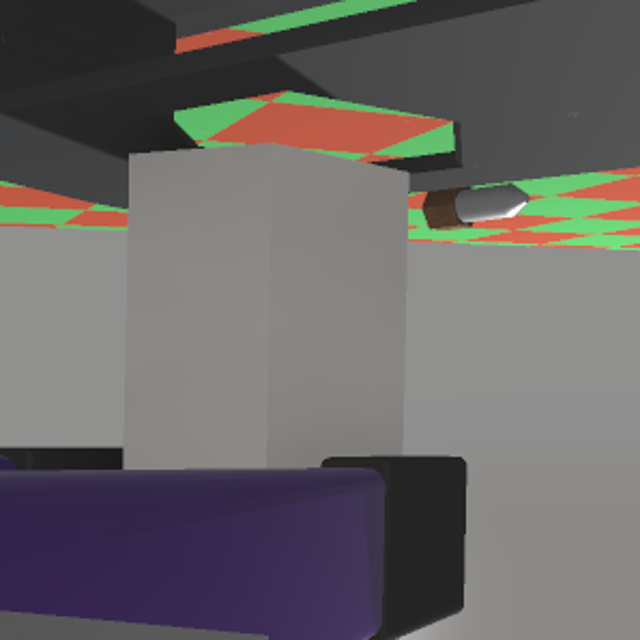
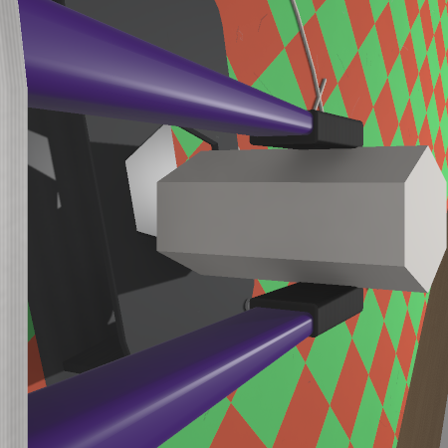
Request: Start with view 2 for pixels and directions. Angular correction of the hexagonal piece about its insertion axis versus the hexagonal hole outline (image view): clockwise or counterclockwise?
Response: counterclockwise
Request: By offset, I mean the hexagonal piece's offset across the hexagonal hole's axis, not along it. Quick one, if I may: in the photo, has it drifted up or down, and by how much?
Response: Down, 9.3 mm
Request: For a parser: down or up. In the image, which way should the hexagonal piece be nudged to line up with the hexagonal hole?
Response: up
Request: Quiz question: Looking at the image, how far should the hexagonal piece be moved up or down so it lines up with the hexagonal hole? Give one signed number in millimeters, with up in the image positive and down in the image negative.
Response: +9.3 mm
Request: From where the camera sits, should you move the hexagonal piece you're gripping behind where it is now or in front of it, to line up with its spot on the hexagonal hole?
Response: In front
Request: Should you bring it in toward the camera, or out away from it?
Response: In toward the camera
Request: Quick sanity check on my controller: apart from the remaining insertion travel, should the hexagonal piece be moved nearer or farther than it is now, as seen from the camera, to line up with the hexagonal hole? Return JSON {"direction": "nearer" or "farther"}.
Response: {"direction": "nearer"}
